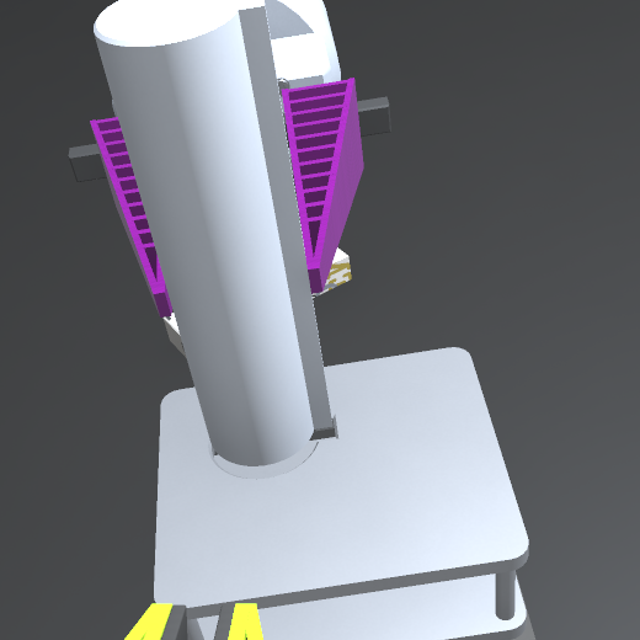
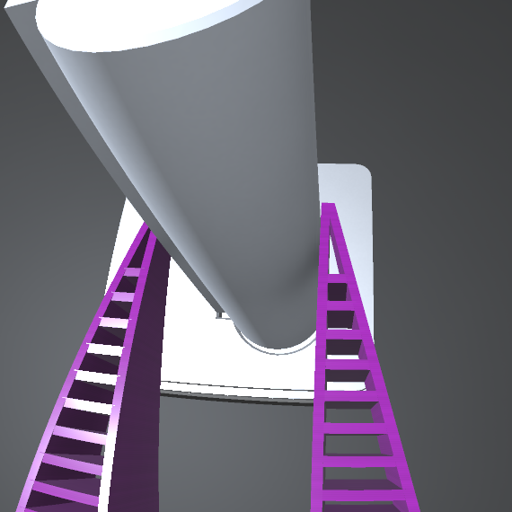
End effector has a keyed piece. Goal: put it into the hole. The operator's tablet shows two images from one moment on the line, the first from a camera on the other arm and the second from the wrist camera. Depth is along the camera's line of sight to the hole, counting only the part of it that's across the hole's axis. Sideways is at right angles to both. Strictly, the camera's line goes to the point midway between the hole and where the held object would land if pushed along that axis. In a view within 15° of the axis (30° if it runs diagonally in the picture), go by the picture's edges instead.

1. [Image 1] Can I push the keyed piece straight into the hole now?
Yes. It's lined up and straight, so guide it straight in.
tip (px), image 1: (262,429)
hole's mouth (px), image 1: (264,437)
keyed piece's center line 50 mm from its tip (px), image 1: (228,281)
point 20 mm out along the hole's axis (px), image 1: (251,383)
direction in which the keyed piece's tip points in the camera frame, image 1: [0.13, 0.71, 0.70]
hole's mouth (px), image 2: (279,306)
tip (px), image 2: (278,303)
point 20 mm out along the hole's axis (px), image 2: (271,285)
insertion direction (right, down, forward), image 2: [-0.02, 0.43, 0.90]
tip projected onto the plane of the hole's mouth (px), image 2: (279,306)
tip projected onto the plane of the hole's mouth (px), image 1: (264,437)
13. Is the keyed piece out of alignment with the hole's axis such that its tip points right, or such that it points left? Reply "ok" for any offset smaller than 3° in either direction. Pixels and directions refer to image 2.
ok
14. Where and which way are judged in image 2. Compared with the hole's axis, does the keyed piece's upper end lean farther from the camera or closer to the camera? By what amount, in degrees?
closer, 0.1°
